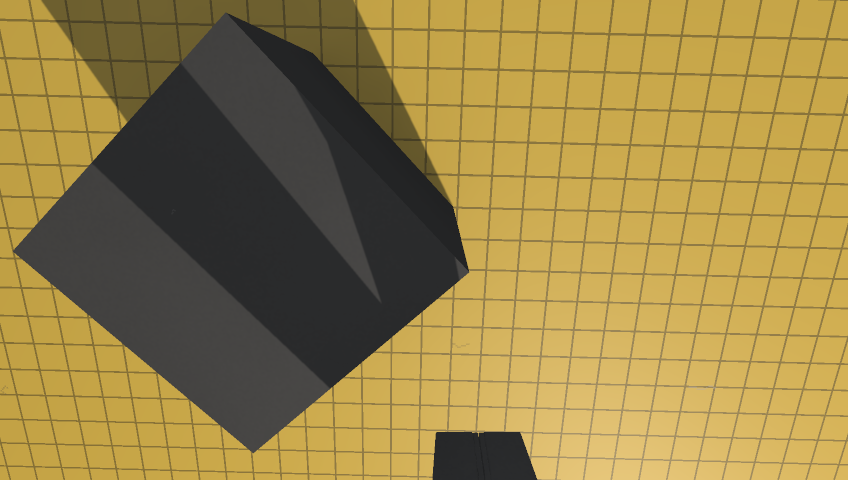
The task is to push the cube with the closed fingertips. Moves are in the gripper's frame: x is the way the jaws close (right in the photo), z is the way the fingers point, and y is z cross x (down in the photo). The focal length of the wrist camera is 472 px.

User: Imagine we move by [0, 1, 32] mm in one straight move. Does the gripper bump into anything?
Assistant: No.

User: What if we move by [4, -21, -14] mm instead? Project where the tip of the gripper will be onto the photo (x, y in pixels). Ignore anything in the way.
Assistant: [508, 431]

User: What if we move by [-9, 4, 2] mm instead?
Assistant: [434, 471]
